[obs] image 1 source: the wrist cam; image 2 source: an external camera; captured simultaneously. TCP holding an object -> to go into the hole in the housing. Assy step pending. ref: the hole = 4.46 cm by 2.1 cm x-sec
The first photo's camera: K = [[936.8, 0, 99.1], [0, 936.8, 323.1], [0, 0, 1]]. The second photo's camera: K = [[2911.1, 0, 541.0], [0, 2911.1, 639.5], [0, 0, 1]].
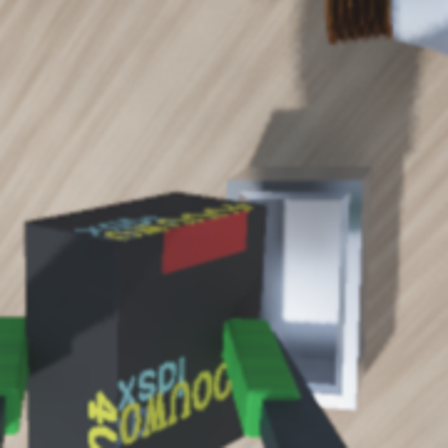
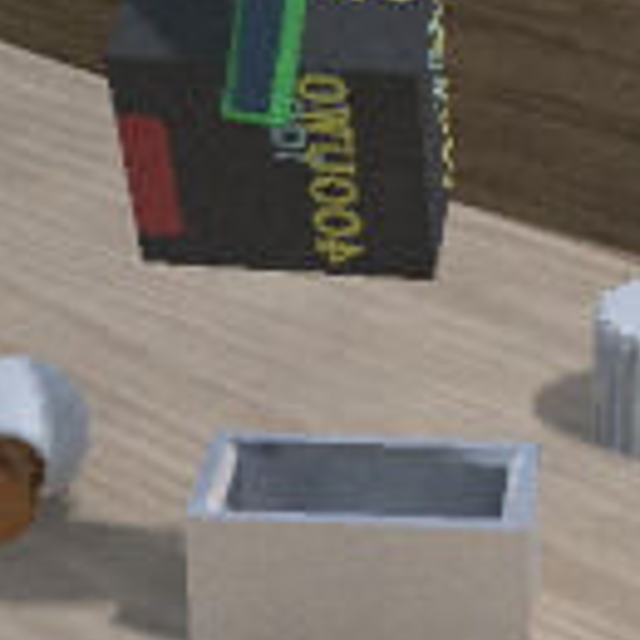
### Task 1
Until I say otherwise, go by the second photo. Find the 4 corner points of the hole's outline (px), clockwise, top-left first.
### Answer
[237, 444], [509, 454], [501, 514], [218, 504]

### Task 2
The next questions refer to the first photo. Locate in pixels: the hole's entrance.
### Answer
[291, 295]

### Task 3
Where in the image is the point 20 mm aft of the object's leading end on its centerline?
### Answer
[148, 335]

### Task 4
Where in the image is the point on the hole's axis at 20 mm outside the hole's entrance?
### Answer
[276, 319]

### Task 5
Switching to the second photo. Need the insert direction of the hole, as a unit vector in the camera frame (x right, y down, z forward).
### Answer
[-0.01, 0.86, 0.51]

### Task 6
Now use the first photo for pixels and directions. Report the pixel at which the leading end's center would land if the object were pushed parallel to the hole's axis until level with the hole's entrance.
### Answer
[262, 259]

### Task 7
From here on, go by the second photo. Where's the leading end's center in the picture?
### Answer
[299, 225]

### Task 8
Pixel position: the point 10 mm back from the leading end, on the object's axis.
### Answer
[292, 176]

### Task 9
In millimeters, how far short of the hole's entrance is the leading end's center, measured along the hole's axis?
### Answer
46 mm

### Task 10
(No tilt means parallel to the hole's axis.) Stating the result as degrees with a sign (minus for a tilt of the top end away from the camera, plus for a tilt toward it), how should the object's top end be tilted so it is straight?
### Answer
-22°

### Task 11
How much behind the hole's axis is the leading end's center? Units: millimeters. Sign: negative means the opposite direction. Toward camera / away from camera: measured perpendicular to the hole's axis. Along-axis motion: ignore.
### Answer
-6

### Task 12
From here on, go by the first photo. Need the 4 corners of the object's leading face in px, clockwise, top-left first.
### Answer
[177, 190], [268, 205], [253, 432], [169, 403]

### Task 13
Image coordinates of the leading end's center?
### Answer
[215, 311]

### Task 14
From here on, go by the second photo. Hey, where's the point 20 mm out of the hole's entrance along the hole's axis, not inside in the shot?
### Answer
[364, 365]

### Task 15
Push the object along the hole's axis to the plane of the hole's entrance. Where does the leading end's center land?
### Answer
[308, 496]

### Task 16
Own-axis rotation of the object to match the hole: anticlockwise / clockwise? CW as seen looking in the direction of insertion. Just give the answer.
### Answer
Anticlockwise

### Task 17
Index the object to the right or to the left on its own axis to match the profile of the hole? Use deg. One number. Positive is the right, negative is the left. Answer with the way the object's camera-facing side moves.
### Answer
+4

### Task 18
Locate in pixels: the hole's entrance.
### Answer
[366, 478]
